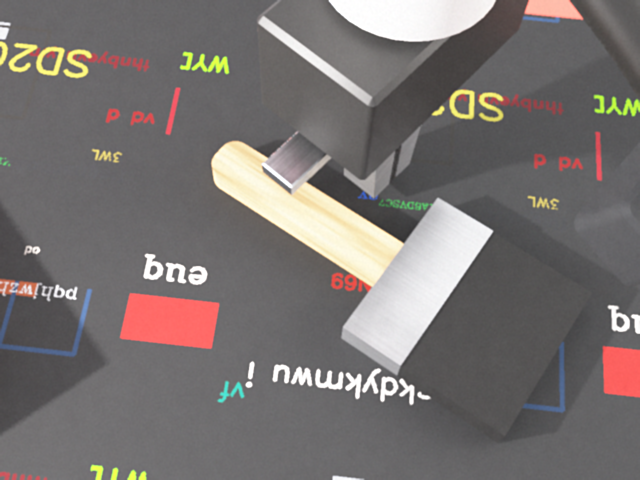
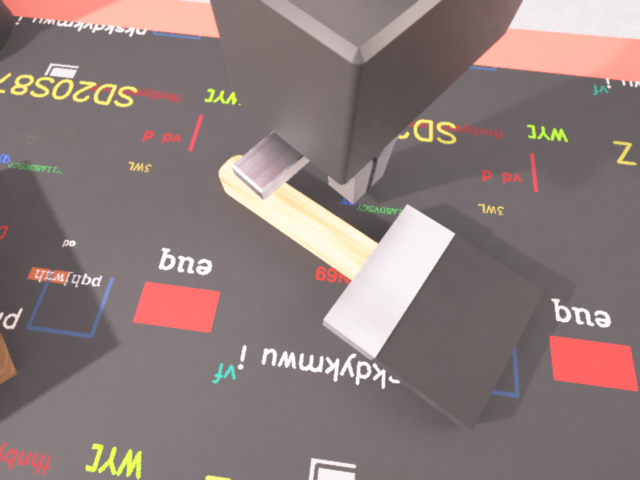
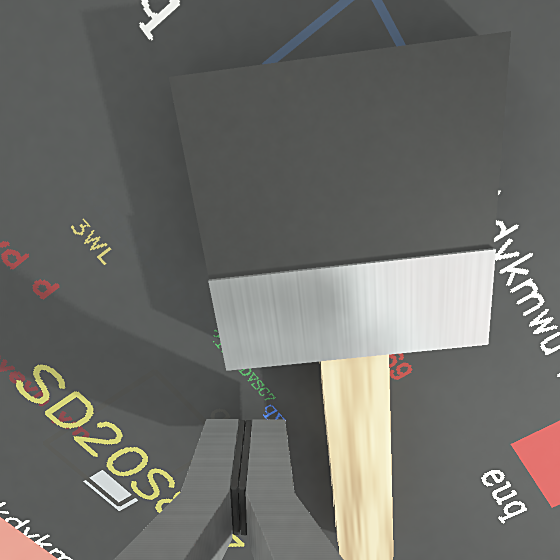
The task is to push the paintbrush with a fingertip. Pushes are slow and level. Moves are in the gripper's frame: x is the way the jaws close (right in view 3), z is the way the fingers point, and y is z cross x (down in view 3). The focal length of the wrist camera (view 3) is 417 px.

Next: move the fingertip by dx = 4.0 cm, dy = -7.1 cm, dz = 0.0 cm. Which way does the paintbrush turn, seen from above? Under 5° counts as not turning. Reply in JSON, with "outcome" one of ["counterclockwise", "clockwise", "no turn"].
{"outcome": "clockwise"}
